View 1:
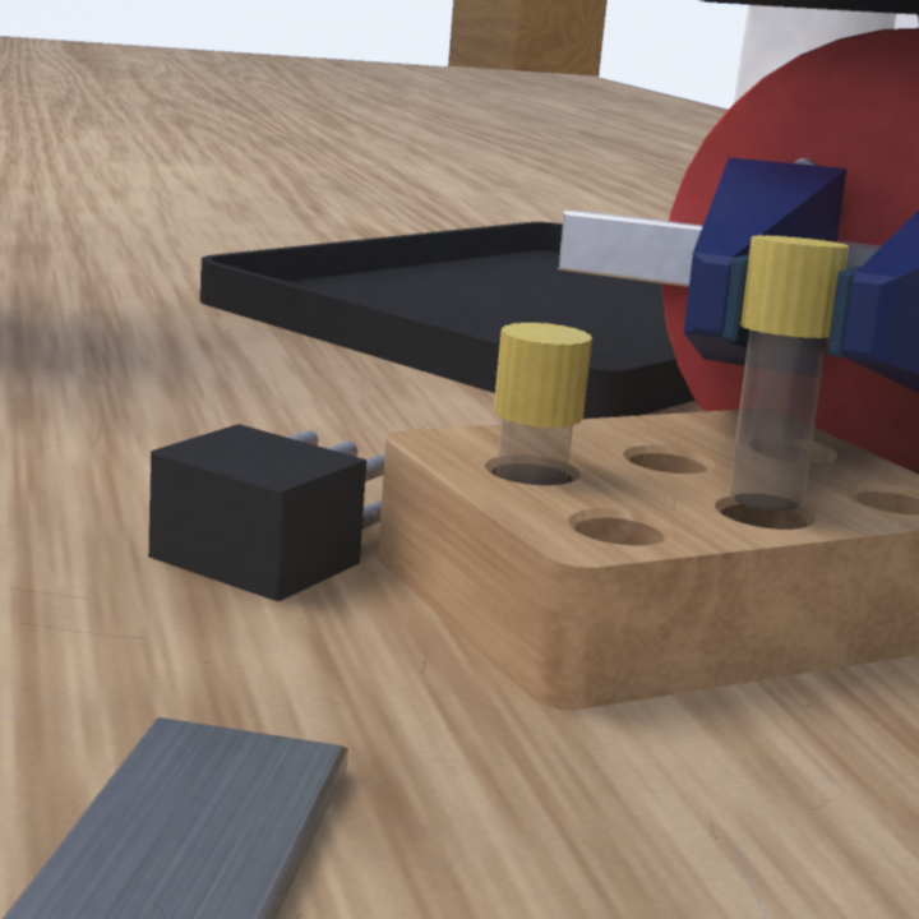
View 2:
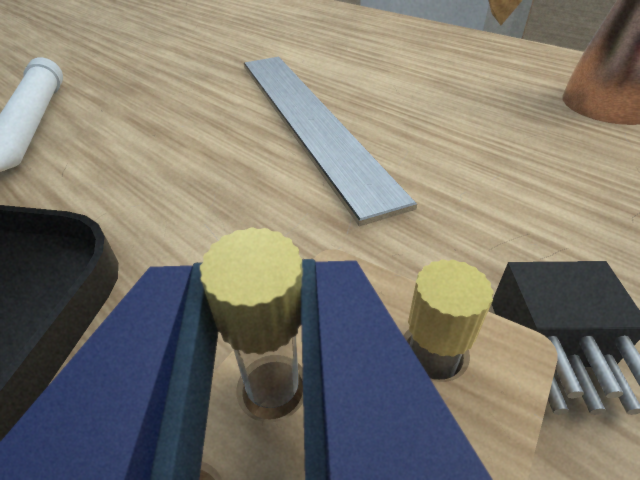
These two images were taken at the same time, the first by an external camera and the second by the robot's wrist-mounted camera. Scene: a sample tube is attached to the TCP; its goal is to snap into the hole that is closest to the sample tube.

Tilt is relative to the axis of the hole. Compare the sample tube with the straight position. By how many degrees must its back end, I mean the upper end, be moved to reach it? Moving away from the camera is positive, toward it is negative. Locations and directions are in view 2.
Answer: +5°
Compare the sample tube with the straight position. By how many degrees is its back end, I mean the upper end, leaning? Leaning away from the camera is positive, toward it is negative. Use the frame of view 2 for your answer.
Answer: -5°
